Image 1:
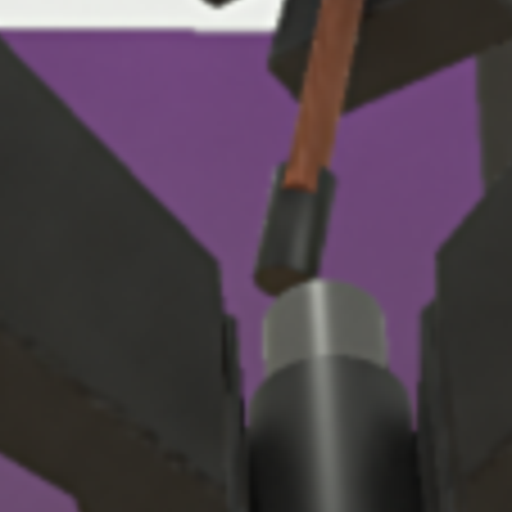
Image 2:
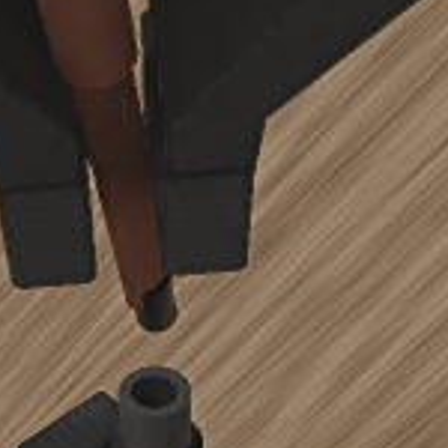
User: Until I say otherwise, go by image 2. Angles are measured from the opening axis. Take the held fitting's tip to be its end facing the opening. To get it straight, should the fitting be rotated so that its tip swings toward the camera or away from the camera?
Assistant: Toward the camera
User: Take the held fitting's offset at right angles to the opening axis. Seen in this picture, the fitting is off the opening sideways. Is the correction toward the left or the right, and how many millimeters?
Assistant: Toward the left, 0.8 mm
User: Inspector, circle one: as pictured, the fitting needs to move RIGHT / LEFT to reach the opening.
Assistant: Left
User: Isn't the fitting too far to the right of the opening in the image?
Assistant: Yes
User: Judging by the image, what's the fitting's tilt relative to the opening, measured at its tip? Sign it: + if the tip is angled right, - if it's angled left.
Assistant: 5°
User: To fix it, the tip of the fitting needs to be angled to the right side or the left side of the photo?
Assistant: It needs to be angled to the left side.
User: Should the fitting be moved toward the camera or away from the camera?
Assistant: toward the camera
